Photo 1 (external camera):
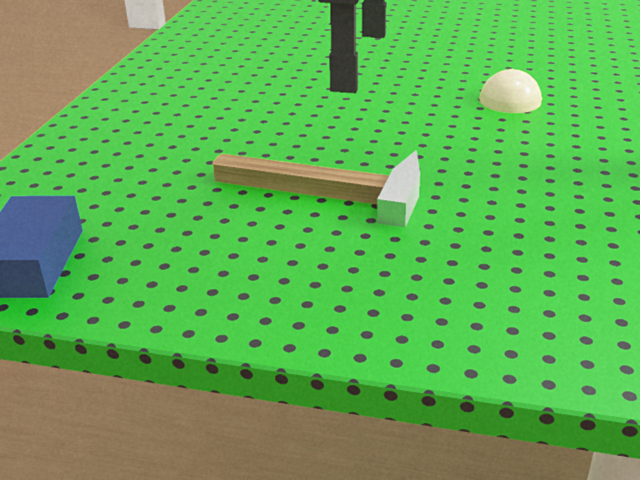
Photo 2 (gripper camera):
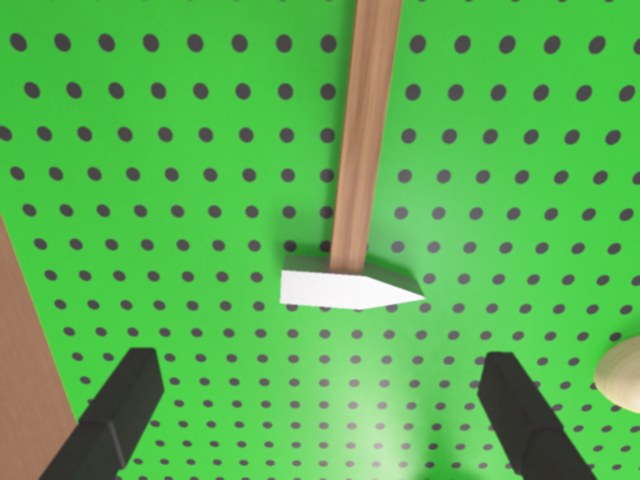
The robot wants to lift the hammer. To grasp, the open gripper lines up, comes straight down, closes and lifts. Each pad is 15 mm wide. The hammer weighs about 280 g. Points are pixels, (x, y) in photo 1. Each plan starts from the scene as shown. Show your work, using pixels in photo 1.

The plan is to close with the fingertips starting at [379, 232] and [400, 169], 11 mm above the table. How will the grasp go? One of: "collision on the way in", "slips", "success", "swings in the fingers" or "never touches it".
Way in: a finger hits the hammer at [411, 158].
Answer: collision on the way in

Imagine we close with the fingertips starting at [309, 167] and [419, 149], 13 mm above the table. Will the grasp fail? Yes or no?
Way in: a finger hits the hammer at [303, 170].
Answer: Yes

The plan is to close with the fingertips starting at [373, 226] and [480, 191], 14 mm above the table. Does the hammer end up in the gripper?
Way in: clear.
The fingers overlap it by 8 mm from their tips.
They only catch its edge, so the first finger pushes it aside.
Answer: No

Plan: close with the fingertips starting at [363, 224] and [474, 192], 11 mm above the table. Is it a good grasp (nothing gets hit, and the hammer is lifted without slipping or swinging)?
Way in: clear.
The fingers overlap it by 11 mm from their tips.
They meet a corner or a slope.
That's too steep for friction to hold.
Answer: No

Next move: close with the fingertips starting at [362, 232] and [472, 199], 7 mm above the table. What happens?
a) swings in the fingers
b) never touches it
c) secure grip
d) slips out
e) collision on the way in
Way in: clear.
The fingers overlap it by 15 mm from their tips.
They meet a corner or a slope.
That's too steep for friction to hold.
Answer: d
